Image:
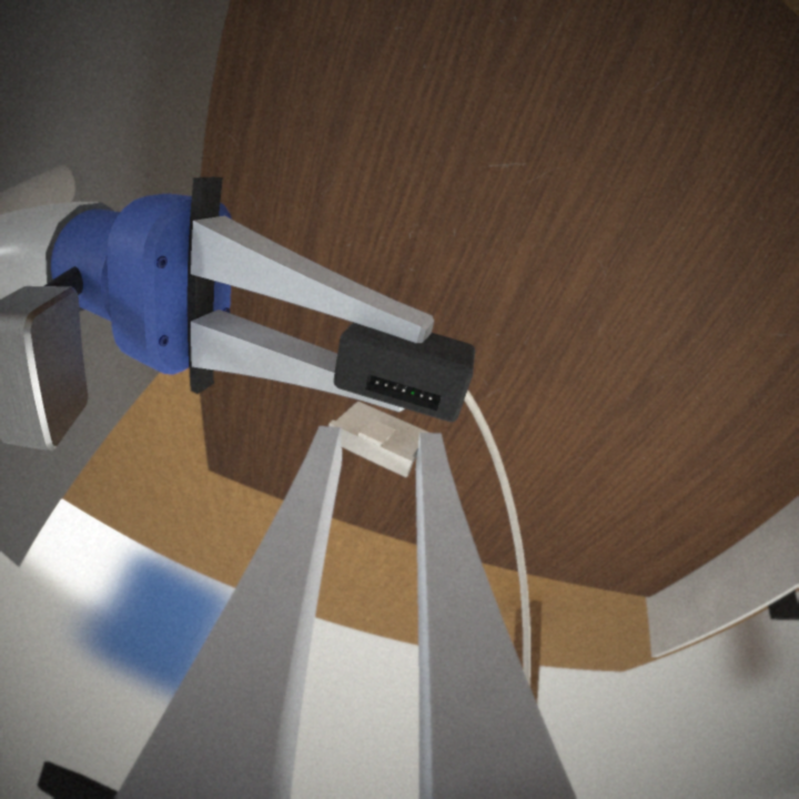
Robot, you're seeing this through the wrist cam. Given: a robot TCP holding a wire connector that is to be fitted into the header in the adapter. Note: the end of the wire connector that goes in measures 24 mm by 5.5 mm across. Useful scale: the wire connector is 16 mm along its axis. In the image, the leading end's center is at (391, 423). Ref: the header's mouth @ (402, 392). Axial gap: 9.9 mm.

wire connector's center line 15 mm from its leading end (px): (369, 447)
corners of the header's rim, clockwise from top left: (368, 374), (441, 395), (437, 411), (365, 389)
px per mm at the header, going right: 3.1
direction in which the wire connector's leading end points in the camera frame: [0.39, -0.41, 0.82]
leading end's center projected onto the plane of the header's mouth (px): (397, 407)

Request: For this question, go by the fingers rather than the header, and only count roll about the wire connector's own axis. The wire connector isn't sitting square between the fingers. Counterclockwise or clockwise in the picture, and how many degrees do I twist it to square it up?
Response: Counterclockwise, 10°

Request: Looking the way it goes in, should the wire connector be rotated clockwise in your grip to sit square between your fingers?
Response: No

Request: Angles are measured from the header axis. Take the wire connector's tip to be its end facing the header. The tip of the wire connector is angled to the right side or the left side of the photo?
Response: It is angled to the right side.

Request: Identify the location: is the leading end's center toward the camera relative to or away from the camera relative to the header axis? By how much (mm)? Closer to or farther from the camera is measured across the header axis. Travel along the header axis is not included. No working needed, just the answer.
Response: away, 5.8 mm

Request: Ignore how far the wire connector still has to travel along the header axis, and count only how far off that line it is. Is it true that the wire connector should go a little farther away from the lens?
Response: No
